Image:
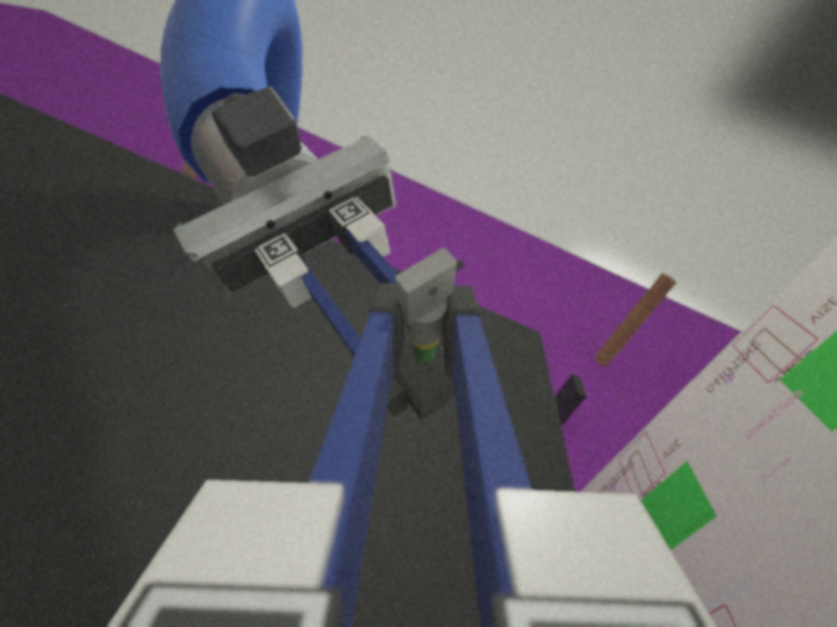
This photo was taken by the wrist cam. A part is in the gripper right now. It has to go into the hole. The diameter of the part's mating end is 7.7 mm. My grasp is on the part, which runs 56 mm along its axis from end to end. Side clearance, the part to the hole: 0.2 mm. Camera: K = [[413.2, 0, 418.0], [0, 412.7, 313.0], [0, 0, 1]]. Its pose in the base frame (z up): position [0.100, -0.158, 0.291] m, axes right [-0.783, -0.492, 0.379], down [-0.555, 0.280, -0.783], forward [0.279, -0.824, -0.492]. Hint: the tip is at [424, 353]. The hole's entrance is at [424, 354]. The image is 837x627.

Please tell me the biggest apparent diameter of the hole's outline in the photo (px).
20
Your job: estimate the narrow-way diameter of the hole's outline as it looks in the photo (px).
19
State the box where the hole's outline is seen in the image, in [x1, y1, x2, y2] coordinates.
[414, 345, 434, 363]
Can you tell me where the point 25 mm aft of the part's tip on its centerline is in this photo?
[425, 324]
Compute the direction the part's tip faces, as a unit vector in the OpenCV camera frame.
[0.01, 0.45, 0.89]
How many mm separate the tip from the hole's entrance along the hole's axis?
17 mm
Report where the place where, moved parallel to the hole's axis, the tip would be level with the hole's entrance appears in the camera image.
[424, 369]
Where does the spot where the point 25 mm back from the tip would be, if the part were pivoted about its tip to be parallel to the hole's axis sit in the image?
[425, 324]
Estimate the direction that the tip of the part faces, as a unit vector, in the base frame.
[-0.01, -0.61, -0.79]
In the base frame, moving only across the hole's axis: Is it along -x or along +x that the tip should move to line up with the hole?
+x
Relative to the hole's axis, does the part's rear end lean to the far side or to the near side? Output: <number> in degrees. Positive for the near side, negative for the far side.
0
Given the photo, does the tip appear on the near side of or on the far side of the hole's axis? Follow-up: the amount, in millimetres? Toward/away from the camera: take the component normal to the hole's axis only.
6 mm to the near side
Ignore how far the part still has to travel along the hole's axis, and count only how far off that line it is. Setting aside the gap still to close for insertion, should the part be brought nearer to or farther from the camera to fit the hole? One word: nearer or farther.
farther
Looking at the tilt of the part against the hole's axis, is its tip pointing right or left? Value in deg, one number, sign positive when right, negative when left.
0
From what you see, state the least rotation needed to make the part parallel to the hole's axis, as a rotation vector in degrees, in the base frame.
[0, 0, 0]
